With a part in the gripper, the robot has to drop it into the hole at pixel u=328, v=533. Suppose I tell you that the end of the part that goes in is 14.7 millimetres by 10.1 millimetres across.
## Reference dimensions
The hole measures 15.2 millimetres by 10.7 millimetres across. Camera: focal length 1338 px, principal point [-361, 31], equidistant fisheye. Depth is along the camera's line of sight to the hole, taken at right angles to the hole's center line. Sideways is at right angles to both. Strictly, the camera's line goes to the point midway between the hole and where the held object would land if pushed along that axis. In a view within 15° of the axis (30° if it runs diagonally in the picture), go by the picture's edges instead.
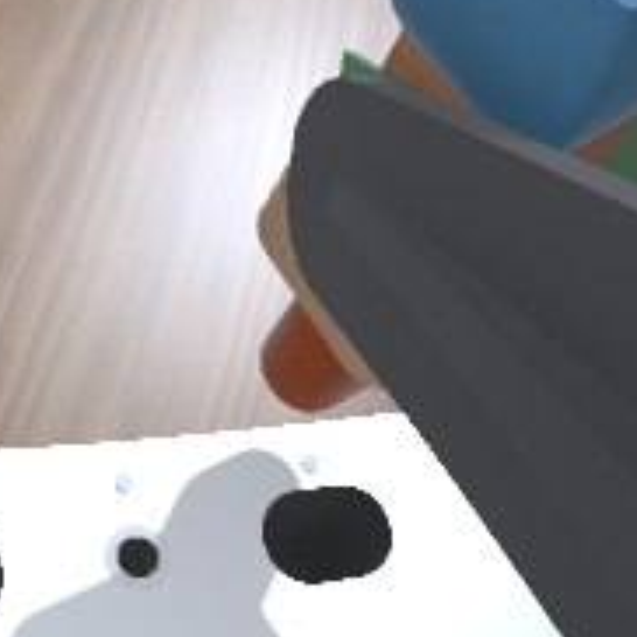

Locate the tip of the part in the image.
[319, 361]
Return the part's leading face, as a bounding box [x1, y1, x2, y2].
[261, 312, 376, 412]
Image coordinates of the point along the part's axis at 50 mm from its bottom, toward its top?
[564, 19]
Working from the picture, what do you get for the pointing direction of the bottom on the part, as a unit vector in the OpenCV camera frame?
[0.00, 0.67, 0.74]
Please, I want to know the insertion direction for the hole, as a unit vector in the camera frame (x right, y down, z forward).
[0.01, 0.70, 0.71]
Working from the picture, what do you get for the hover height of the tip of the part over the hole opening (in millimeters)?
11 mm
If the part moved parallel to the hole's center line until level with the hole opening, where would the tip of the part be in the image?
[282, 412]
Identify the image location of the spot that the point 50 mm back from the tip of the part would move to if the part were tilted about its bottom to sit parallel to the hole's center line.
[548, 0]
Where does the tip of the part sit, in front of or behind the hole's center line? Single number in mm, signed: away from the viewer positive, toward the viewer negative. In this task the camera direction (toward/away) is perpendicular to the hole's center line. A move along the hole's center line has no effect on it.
8
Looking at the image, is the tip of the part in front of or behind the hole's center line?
Behind
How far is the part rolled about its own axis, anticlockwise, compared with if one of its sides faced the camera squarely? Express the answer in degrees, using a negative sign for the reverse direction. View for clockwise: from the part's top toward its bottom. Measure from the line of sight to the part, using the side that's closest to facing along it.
-20
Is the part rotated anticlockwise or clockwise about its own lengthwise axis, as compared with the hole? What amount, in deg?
Anticlockwise, 20 degrees
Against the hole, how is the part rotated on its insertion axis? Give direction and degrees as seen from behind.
Anticlockwise 20°
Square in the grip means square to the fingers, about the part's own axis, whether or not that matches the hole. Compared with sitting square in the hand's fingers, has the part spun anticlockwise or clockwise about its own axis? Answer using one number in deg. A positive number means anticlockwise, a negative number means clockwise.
20
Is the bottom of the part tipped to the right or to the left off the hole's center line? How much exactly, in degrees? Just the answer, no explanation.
Left, 2 degrees
